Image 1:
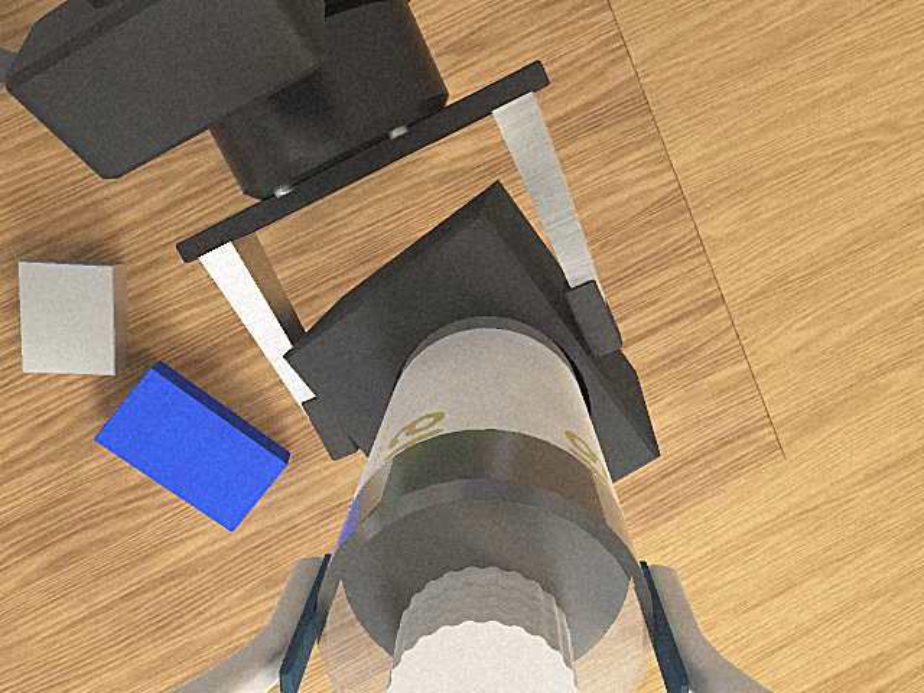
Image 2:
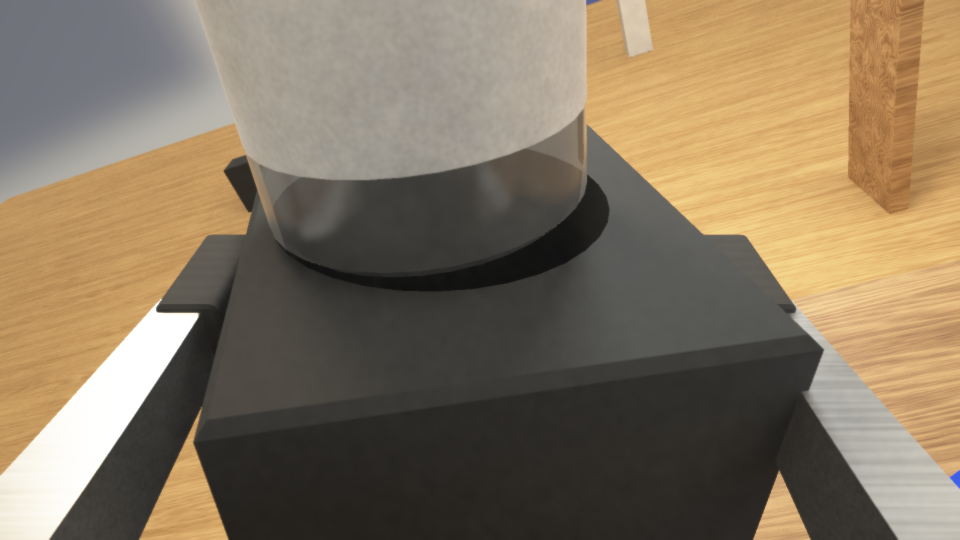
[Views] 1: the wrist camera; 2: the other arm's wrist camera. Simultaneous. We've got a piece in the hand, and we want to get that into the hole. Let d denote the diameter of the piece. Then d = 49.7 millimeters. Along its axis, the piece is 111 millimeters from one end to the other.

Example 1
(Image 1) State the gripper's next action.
Swing the piece's rear end 4 degrees to the left and 4 degrees away from the viewer, pivoting on its leading end. Shift the piece 4.3 mm away from the viewer. Then guide it straight in.

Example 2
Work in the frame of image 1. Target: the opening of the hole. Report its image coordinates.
(489, 414)

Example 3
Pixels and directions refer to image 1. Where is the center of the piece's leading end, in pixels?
(487, 403)

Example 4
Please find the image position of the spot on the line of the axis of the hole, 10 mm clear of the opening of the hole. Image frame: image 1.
(486, 430)

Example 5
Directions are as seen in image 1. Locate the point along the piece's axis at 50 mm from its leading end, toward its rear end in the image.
(486, 486)

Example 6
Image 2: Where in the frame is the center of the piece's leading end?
(430, 196)

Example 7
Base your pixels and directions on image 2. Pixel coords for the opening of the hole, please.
(441, 198)

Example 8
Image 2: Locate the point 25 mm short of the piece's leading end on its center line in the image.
(403, 34)

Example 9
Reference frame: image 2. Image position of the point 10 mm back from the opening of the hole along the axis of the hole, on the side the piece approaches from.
(439, 142)

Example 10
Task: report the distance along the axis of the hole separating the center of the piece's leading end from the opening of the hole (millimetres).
2.4 mm

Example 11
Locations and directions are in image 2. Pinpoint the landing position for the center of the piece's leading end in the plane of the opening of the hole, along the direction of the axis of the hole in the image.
(430, 210)

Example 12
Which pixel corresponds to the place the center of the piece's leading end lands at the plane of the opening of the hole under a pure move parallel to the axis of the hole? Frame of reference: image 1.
(488, 399)

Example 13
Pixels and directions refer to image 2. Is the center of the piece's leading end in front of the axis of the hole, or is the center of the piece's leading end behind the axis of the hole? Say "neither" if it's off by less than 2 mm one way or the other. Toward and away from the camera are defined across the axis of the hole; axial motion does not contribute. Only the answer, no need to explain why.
in front

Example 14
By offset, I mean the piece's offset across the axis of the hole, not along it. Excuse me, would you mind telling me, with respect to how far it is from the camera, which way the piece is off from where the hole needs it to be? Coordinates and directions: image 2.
Too near the camera

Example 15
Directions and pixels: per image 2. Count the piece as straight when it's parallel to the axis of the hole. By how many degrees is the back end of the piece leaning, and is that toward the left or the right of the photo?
6°, toward the left.
